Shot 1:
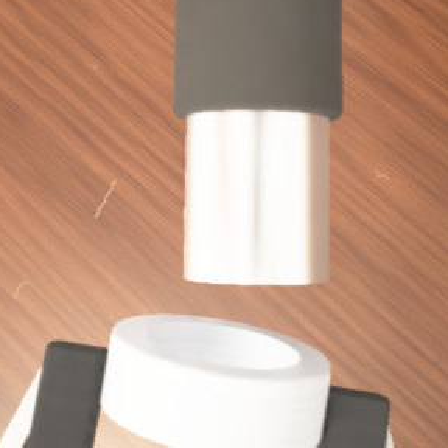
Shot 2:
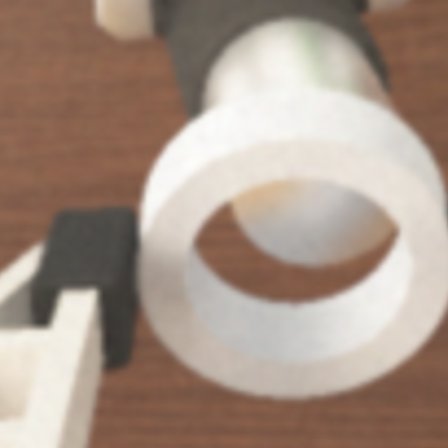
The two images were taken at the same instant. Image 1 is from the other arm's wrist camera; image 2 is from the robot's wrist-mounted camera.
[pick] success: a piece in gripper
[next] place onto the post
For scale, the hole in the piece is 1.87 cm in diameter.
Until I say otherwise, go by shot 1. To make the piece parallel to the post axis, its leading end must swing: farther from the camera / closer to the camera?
Farther

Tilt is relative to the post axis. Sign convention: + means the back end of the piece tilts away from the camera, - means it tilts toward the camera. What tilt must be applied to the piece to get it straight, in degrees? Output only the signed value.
-6

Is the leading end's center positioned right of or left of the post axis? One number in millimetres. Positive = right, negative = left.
-3.9

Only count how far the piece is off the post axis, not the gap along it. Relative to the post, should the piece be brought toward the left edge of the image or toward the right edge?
It should be brought toward the right edge.

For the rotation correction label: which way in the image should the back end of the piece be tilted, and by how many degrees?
Right, 9°

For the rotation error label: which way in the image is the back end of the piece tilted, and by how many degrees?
Left, 9°
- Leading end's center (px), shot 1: [222, 343]
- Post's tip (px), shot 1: [255, 279]
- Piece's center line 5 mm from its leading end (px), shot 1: [215, 385]
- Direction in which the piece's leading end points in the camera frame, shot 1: [0.16, -0.99, 0.05]
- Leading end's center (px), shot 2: [296, 217]
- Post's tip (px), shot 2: [325, 180]
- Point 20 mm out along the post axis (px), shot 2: [370, 283]
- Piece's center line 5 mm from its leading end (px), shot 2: [297, 249]
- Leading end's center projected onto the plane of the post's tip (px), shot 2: [282, 181]
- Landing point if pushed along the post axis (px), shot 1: [223, 278]

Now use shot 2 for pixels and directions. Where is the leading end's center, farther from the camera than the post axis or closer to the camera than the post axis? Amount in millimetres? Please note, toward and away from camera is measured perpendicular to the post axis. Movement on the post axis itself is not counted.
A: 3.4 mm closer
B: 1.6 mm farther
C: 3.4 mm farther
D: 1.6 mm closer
D

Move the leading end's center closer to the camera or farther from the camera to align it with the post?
Farther
